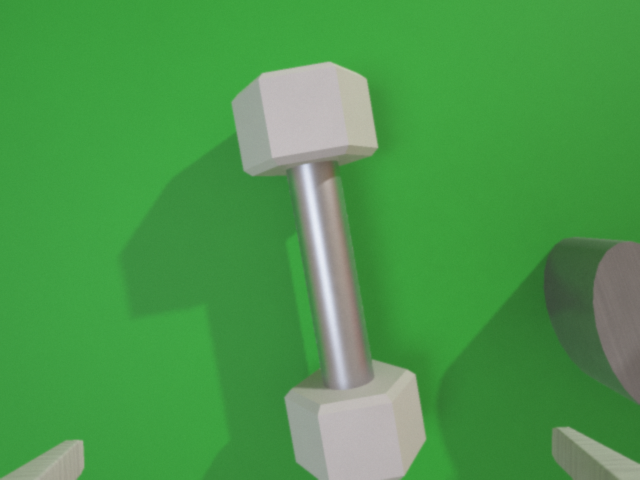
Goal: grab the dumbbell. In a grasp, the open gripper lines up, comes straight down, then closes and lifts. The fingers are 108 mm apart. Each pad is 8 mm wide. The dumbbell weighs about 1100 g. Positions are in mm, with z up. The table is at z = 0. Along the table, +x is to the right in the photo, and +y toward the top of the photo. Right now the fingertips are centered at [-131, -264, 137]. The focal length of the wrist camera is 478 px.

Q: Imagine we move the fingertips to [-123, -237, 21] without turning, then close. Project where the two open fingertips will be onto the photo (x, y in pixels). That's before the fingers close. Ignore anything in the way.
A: [219, 275] and [448, 270]

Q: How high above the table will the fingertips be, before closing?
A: 21 mm

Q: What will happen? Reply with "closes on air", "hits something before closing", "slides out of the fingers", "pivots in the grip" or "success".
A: success

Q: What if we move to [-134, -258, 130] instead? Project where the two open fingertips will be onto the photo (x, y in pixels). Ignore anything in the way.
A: [86, 415] and [526, 404]
